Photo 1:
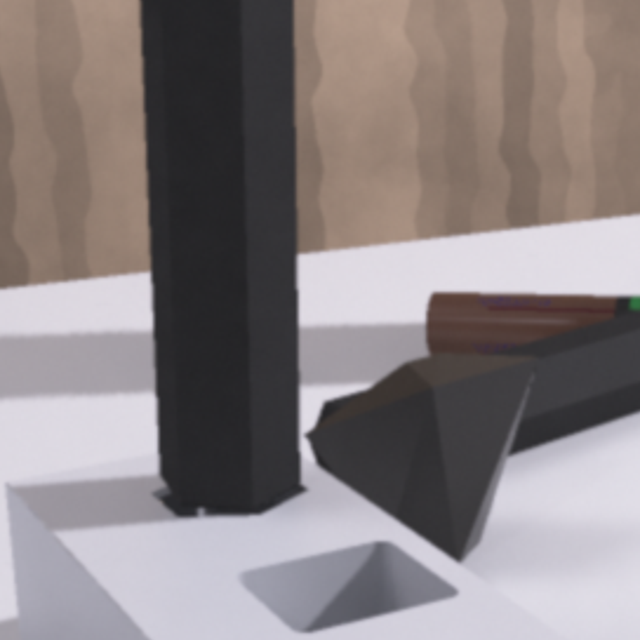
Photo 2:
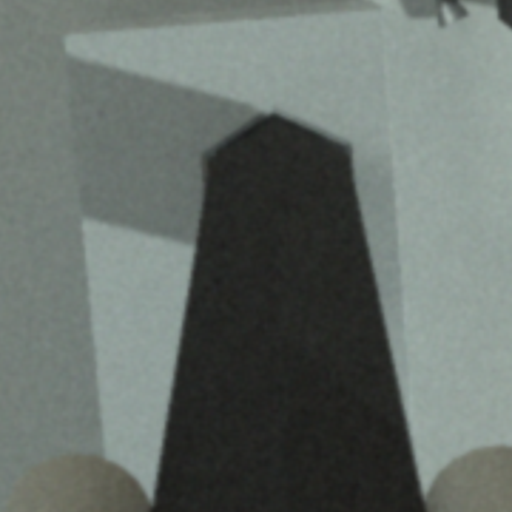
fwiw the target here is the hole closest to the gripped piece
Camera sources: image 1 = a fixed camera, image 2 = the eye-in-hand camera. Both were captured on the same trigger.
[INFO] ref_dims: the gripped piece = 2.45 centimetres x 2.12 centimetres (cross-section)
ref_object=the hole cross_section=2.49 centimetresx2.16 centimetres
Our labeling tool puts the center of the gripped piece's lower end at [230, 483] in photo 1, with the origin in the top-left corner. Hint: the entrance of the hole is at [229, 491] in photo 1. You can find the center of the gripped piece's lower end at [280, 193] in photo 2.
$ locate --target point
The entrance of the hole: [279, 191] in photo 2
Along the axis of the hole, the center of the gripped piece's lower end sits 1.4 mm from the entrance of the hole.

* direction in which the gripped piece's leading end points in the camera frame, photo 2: [0.01, -0.22, 0.98]
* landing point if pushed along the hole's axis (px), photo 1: [230, 491]
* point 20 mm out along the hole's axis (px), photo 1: [222, 379]

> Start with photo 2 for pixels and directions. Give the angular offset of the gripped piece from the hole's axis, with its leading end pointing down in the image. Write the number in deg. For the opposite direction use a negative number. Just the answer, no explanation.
-6.5

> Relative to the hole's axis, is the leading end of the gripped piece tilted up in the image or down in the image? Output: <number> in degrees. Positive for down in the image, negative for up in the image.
-6.5
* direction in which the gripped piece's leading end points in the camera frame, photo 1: [-0.02, 0.95, 0.32]

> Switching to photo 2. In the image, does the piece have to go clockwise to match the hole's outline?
No.

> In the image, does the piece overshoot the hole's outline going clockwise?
Yes.
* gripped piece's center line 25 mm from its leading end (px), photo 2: [281, 247]
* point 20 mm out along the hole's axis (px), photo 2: [279, 217]
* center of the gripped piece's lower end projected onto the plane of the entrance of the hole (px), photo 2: [280, 191]

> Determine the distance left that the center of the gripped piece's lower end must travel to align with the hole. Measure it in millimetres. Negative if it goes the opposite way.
0.1
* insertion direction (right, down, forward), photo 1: [0.03, 0.97, 0.23]

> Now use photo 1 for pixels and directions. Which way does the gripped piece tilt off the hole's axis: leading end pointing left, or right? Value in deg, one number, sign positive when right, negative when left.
-2.1

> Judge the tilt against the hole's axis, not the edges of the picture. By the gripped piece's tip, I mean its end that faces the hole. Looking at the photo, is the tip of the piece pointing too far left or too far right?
It's pointing too far left.
